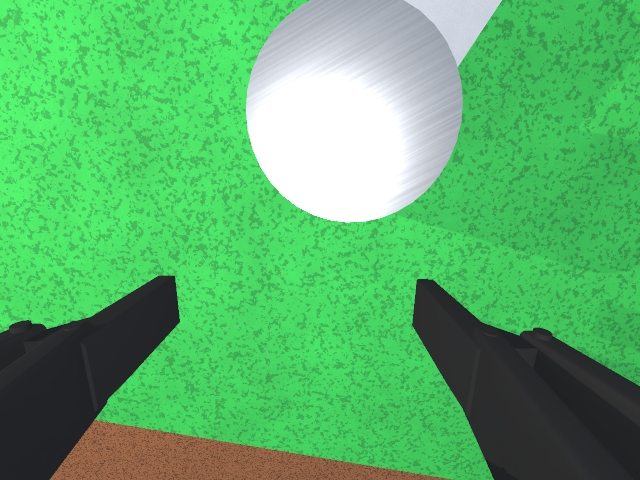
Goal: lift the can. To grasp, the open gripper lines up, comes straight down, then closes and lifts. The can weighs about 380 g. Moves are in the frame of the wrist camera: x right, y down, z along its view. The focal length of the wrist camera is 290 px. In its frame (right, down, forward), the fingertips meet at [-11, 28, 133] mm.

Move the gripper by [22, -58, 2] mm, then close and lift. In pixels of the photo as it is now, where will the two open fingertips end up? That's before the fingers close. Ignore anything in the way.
[226, 173] and [459, 177]

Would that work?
Yes.

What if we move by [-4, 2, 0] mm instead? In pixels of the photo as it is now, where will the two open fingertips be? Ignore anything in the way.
[169, 304] and [406, 308]

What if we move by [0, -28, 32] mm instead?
[204, 239] and [396, 242]
